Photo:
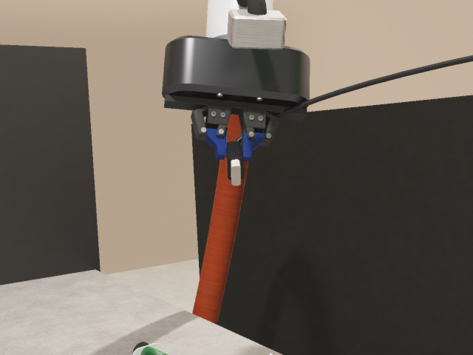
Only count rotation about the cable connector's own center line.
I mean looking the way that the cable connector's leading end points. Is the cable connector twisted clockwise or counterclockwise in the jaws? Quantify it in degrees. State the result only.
clockwise, 9 deg

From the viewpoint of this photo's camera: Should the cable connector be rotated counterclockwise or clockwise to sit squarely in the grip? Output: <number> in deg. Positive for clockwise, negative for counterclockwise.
9

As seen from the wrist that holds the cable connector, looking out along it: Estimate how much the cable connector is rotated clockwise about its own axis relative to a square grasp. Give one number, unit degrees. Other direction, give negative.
9

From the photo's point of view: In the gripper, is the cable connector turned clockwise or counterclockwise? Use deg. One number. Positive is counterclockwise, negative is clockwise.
9
